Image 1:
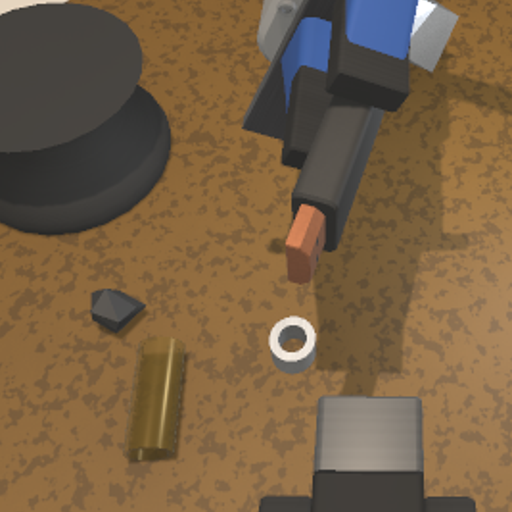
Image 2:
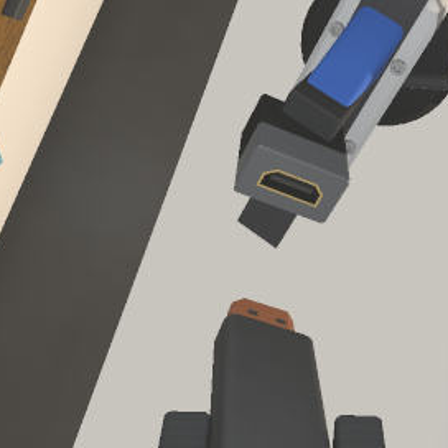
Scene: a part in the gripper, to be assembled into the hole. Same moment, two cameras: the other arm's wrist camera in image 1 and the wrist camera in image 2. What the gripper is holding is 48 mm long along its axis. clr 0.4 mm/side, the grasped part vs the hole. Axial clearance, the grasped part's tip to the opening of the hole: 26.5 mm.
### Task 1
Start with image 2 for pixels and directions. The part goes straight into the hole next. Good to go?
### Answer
No. Swing the part's back end 5° left and 14° away from the camera, pivoting on its tip. Roll it 2° clockwise, as seen from its back end. Shift the part 5.7 mm right and 12.3 mm towards the camera. Then guide it straight in.

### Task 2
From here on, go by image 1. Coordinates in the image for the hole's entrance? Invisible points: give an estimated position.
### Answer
(369, 420)

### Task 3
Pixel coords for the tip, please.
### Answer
(297, 267)

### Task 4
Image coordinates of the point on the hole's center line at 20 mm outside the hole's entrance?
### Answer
(372, 301)

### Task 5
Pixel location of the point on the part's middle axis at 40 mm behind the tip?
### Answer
(359, 105)

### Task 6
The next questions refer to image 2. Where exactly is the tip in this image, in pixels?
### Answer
(262, 313)

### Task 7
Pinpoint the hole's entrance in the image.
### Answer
(291, 186)

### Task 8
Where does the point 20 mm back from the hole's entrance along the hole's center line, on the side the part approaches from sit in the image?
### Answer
(291, 247)

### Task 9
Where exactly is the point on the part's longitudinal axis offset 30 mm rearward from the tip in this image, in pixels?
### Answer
(268, 428)

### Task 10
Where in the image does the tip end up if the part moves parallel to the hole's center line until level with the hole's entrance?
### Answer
(267, 225)

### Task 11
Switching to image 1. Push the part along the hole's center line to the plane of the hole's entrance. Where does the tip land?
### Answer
(284, 420)
